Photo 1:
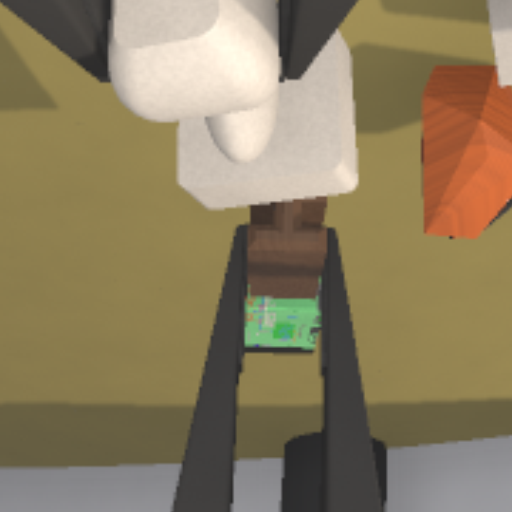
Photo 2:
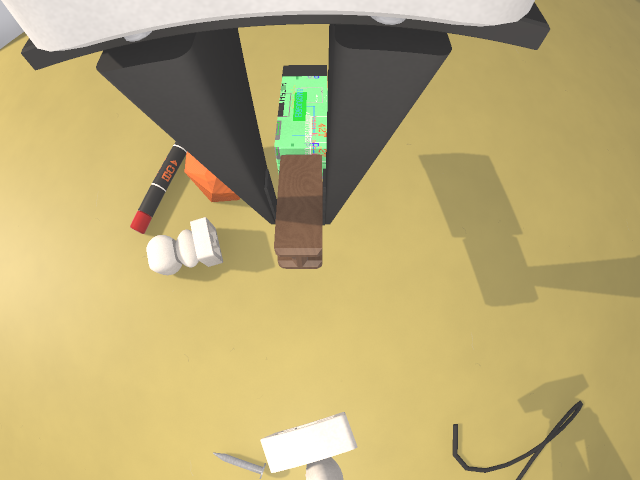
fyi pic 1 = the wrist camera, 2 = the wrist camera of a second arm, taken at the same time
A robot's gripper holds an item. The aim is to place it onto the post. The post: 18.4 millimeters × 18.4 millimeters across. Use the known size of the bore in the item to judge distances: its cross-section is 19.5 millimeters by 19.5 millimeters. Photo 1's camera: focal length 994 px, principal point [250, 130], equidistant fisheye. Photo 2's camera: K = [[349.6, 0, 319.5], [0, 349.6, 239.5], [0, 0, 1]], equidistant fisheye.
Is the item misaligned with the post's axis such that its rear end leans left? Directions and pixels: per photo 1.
yes
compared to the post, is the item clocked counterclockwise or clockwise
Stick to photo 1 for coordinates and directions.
counterclockwise
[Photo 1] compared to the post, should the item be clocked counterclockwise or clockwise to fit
clockwise
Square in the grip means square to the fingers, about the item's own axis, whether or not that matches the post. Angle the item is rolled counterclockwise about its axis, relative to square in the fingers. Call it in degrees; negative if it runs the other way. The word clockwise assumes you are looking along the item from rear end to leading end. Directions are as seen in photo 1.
0.0
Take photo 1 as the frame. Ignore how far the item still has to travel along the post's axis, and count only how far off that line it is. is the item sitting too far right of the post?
no
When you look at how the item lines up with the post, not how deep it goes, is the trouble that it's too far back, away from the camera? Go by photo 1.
No
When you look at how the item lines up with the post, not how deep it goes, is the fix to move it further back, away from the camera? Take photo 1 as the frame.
Yes
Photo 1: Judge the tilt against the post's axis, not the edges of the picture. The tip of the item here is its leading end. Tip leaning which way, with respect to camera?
Away from the camera.
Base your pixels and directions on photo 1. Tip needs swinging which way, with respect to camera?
Toward the camera.
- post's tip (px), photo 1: [288, 210]
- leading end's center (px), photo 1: [277, 127]
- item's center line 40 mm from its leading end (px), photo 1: [190, 17]
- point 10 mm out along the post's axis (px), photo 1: [289, 196]
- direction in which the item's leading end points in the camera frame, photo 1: [0.32, 0.37, 0.87]
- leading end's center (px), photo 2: [306, 425]
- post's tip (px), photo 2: [299, 262]
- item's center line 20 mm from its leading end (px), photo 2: [325, 478]
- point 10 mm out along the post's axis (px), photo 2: [298, 285]
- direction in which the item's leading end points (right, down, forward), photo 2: [-0.32, -0.84, 0.44]
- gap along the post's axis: 62.2 mm
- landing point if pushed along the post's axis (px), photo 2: [307, 255]
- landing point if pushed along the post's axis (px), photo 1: [271, 236]
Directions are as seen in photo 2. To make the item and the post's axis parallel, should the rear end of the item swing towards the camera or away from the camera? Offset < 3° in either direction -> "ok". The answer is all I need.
ok
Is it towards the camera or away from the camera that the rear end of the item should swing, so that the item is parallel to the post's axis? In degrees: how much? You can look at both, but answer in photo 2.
away, 2.1°
